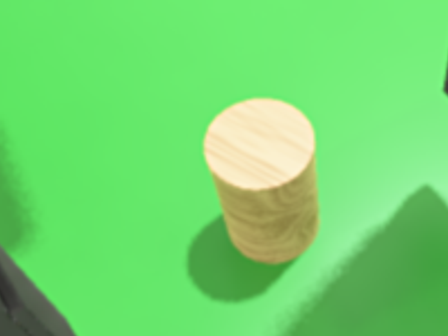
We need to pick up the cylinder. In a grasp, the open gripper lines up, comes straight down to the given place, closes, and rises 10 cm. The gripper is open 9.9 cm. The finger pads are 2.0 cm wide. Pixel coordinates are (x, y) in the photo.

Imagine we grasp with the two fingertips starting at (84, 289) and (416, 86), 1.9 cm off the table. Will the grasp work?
Yes.
